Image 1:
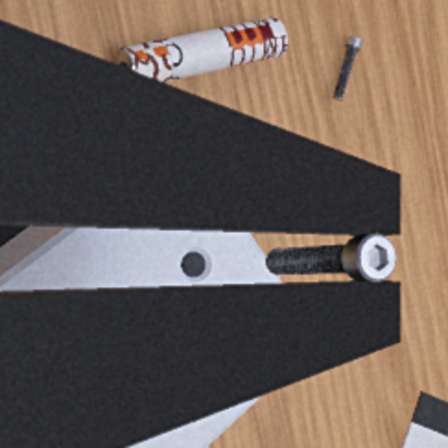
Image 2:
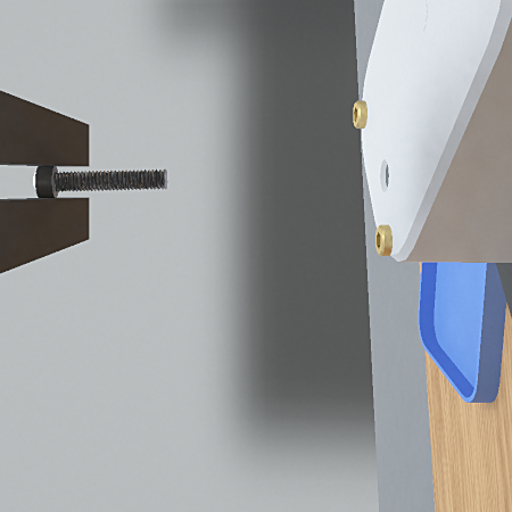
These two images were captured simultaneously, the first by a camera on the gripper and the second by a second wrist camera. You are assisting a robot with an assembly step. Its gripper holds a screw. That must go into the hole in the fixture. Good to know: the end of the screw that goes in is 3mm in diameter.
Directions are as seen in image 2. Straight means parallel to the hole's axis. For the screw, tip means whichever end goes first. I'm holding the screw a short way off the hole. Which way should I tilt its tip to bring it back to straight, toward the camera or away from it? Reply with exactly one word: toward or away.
away
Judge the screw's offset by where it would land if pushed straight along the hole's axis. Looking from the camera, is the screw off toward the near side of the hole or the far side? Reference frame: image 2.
Near side
